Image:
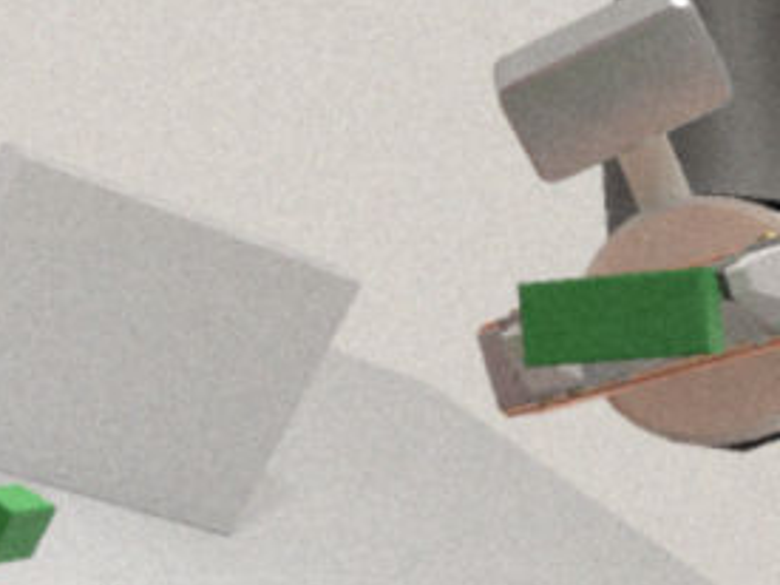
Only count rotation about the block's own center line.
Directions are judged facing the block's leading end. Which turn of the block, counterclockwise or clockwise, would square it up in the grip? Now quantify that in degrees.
counterclockwise, 12°

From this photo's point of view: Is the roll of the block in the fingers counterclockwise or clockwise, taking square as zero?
clockwise
